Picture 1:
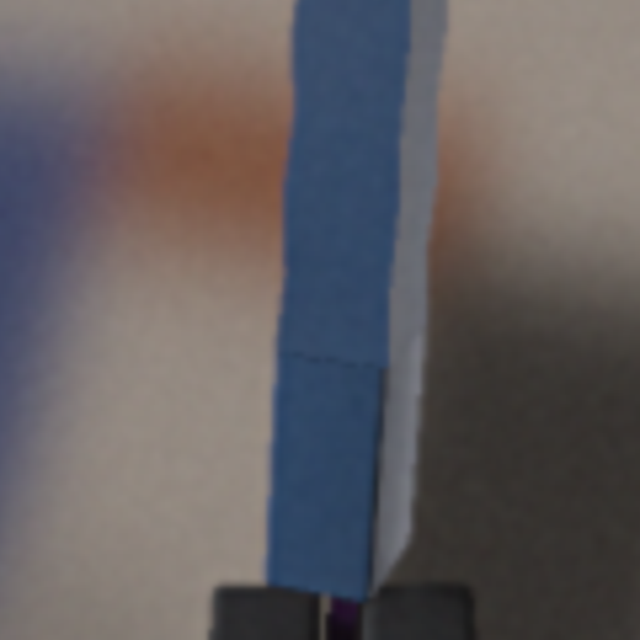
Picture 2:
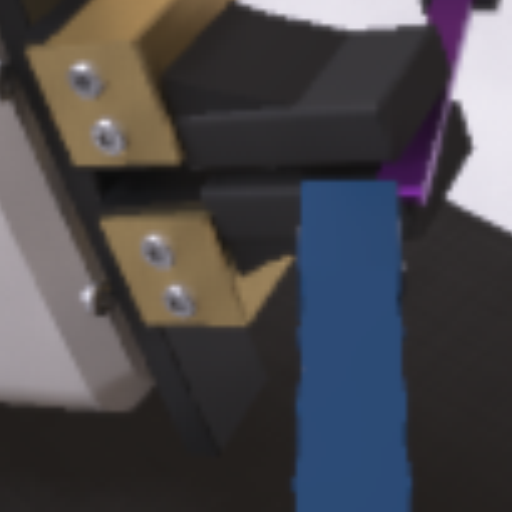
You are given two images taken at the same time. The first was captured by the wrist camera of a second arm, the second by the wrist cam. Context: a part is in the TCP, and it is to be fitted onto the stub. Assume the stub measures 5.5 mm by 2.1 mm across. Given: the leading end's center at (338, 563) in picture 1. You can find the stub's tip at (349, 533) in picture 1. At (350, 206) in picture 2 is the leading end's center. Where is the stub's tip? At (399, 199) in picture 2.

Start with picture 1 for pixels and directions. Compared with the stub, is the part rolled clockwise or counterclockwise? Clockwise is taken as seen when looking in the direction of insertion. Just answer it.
clockwise
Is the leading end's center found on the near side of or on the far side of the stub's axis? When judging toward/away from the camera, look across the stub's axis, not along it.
near side
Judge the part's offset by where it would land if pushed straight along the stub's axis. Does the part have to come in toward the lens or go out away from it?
out
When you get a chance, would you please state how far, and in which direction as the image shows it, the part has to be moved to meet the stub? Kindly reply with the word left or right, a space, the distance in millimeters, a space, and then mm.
right 0.7 mm
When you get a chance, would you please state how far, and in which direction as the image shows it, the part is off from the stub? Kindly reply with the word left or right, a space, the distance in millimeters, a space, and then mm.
left 0.7 mm
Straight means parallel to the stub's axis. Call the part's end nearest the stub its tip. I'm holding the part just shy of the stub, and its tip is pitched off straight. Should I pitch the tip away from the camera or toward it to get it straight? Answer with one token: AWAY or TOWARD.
AWAY
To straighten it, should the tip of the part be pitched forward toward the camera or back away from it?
The tip should be pitched back away from the camera.
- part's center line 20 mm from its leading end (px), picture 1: (356, 279)
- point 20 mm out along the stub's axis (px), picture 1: (359, 282)
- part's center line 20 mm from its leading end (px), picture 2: (351, 320)
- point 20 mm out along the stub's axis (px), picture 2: (367, 314)
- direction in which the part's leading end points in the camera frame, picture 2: [-0.03, -0.51, 0.86]
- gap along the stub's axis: 1.3 mm
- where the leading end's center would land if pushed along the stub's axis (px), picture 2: (352, 199)
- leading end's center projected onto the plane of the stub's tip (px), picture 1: (338, 578)
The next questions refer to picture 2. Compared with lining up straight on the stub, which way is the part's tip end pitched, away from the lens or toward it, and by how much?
Away from the lens, 4°
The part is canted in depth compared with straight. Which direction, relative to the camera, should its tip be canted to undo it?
Toward the camera
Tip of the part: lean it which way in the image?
Right
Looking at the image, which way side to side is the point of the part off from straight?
Left
